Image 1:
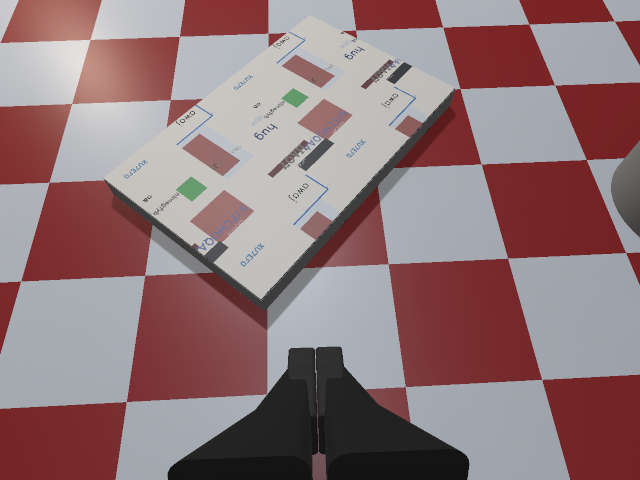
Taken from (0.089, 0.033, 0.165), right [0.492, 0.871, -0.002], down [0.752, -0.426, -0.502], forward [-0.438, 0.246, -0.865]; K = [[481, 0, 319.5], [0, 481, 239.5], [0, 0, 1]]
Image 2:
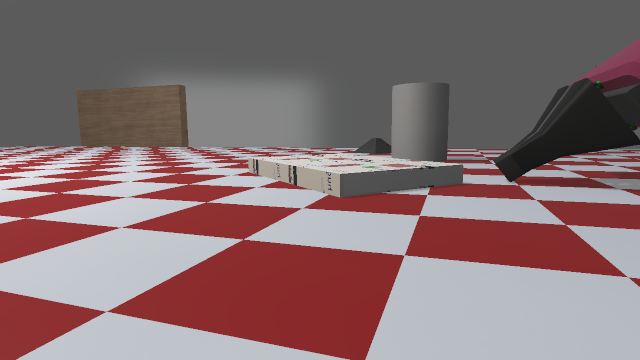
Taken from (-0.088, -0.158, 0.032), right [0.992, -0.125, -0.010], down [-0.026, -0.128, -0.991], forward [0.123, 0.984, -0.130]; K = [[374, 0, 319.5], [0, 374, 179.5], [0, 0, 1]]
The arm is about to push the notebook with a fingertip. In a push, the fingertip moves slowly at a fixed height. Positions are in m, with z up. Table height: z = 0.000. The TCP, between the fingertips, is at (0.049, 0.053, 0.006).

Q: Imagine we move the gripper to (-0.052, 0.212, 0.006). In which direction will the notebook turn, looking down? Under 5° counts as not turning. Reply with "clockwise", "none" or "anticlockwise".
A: none

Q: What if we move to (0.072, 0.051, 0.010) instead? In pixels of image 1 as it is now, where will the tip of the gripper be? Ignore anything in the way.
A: (347, 430)

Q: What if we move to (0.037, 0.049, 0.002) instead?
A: (289, 343)
